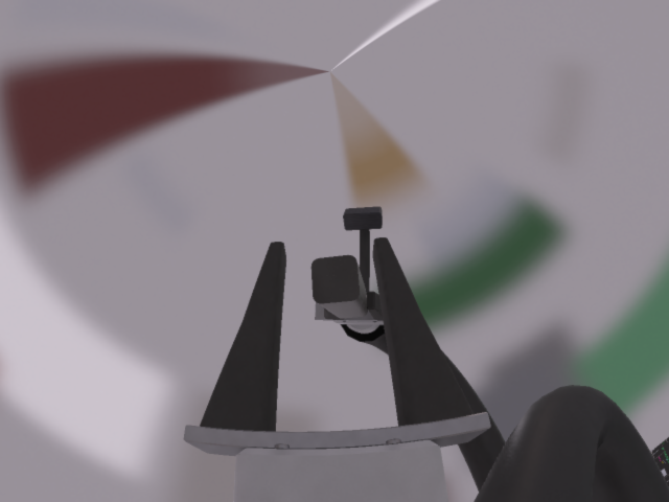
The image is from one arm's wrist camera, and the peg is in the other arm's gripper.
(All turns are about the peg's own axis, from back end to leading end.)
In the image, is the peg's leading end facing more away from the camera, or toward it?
toward
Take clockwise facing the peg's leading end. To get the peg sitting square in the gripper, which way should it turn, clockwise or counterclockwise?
clockwise
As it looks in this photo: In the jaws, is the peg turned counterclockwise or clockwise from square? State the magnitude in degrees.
6.0° counterclockwise
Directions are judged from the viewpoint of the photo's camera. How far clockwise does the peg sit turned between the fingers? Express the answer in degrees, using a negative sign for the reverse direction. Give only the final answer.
-6.0
